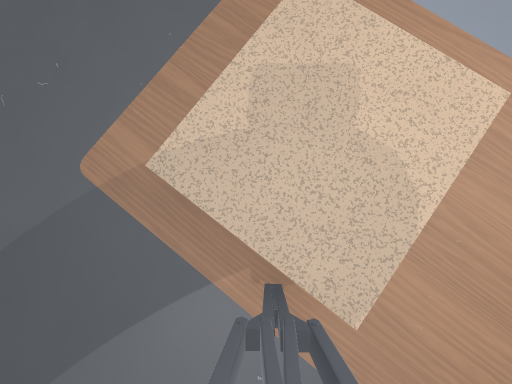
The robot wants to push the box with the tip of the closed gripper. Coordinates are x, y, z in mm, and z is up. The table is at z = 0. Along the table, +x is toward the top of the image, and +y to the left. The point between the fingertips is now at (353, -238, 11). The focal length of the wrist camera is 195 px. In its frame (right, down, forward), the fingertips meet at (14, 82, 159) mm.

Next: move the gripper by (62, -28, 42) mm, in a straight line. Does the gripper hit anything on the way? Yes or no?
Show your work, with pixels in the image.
Path of the gripper's tip: (272, 291) to (319, 215)
Height above the table: 11 mm to 53 mm
After 15 mm, a finger hits the box at (288, 272).
Answer: Yes
